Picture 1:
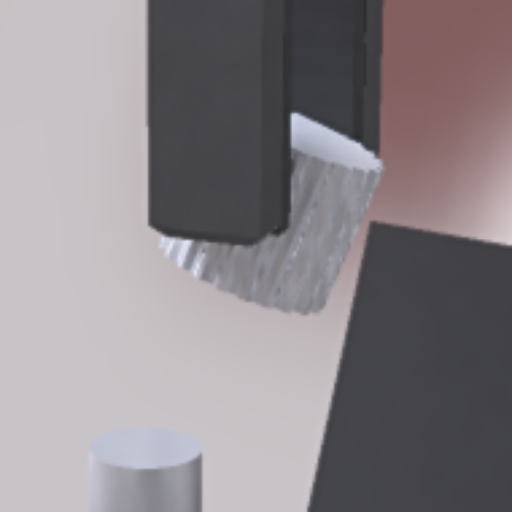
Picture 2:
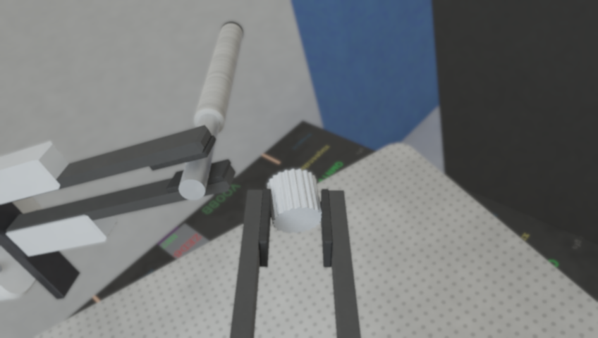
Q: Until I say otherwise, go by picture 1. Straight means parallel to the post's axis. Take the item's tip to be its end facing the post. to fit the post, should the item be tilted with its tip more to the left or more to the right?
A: right

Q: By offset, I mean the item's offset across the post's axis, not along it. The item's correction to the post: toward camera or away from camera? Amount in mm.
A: Toward camera, 32.7 mm.

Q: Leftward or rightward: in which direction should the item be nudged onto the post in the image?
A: Leftward

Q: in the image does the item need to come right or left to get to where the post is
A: left
